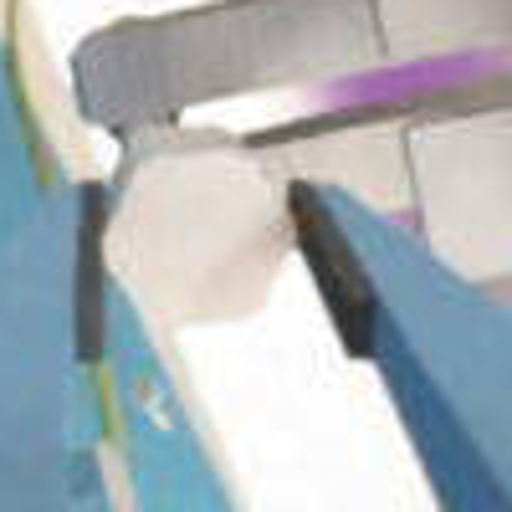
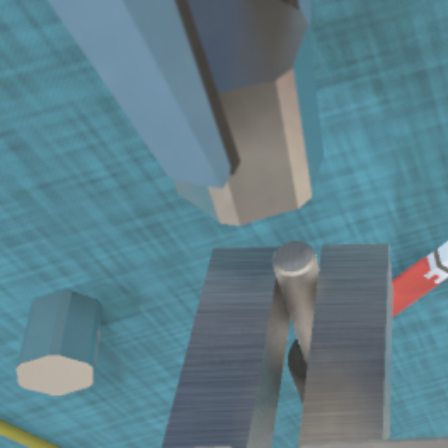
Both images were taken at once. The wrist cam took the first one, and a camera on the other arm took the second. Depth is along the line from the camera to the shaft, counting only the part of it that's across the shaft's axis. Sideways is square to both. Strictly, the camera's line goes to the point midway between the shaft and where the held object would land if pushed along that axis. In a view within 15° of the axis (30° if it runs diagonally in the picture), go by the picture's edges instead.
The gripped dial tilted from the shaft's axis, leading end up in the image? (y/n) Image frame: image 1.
no
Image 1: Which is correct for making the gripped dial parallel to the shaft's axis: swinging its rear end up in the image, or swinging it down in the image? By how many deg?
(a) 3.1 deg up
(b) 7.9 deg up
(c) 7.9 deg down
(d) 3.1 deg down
d
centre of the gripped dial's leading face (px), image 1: [188, 201]
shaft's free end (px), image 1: [145, 154]
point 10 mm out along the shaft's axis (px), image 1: [147, 170]
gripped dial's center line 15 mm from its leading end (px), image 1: [195, 225]
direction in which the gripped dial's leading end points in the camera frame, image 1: [0.00, -0.12, 0.99]
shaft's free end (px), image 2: [293, 256]
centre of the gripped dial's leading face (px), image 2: [251, 168]
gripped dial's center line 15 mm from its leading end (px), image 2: [232, 89]
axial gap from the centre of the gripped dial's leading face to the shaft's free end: 28.0 mm
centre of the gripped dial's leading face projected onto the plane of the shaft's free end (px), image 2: [286, 277]
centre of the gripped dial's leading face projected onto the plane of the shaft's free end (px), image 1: [177, 152]
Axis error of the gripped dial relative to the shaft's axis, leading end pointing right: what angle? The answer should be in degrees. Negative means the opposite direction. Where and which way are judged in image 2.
-2.6
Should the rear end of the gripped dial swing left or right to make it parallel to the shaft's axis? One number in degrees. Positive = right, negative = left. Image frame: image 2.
-2.6
